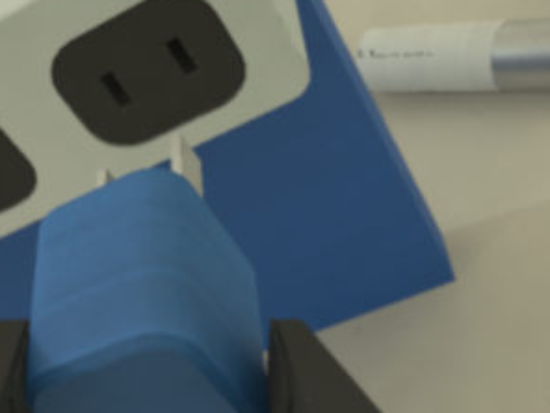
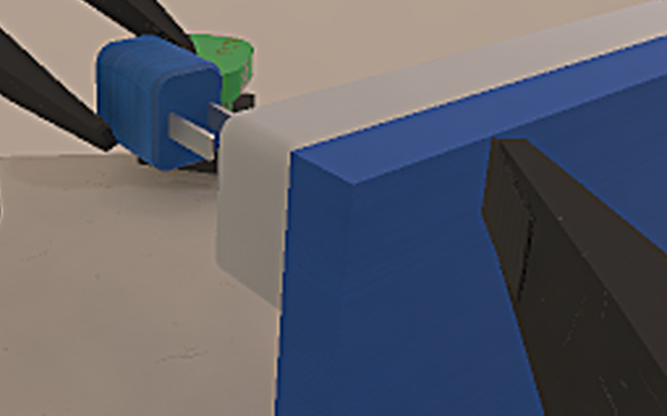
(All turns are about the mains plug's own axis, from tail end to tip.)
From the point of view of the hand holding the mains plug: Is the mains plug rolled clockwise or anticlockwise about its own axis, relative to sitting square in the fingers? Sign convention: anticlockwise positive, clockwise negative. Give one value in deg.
+31
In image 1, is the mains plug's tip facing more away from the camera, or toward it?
Away
